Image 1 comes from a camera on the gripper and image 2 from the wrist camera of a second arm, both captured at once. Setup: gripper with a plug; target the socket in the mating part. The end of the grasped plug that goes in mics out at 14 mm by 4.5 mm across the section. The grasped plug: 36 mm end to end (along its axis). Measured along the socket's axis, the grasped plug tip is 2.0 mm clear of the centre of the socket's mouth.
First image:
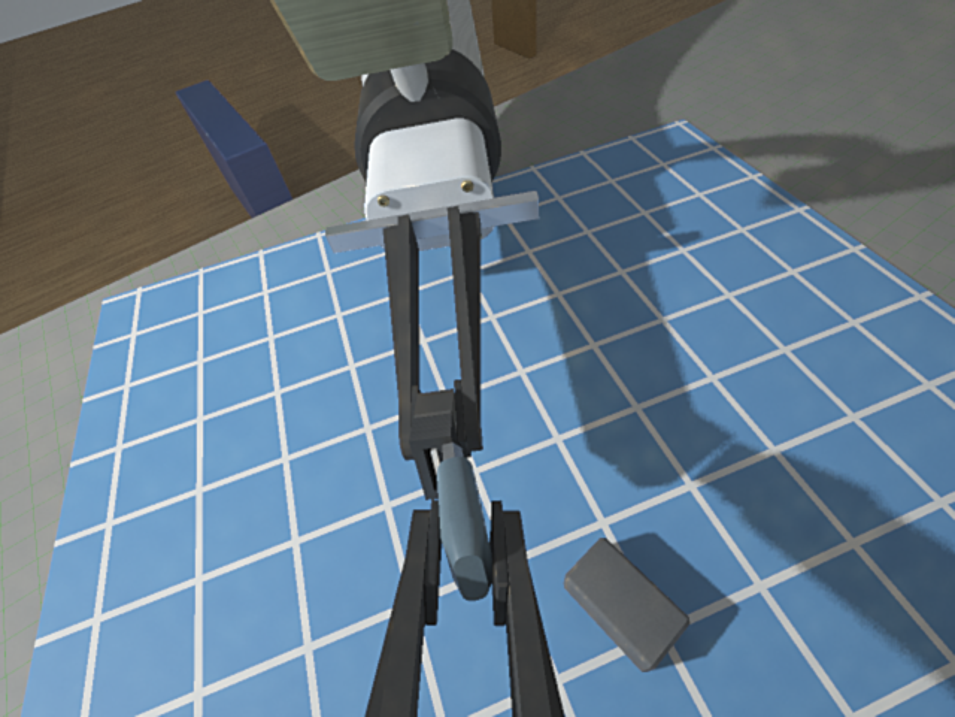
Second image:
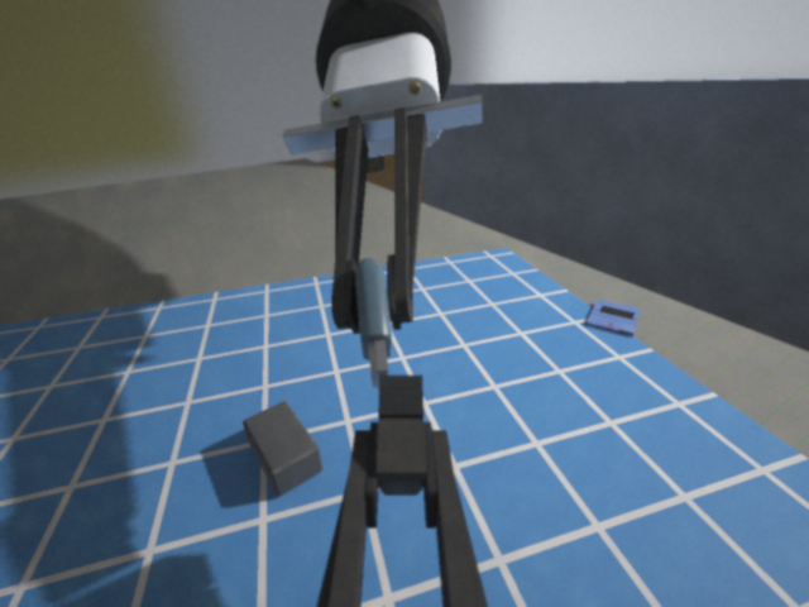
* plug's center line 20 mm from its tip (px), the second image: (373, 314)
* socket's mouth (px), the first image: (437, 469)
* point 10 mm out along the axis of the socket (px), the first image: (435, 497)
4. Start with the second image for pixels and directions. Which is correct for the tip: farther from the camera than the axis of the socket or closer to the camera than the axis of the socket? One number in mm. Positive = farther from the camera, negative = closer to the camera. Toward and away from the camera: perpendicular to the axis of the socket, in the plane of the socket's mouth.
-2.0
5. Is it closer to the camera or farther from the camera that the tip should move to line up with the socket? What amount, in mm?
2.0 mm farther
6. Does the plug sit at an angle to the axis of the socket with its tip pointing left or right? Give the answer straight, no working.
right
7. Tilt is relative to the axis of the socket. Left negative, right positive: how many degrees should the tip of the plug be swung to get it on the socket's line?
-7°
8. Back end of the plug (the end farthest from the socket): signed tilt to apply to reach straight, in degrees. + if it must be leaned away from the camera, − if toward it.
6°
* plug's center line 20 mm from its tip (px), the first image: (463, 518)
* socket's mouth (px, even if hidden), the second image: (400, 391)
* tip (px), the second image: (380, 380)
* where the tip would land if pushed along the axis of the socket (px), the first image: (456, 460)
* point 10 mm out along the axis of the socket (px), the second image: (400, 357)
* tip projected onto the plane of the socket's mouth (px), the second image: (379, 388)
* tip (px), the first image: (456, 465)
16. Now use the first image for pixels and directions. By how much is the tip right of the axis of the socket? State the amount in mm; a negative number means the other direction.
4.9
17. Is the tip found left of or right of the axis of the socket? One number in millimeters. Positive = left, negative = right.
-4.9
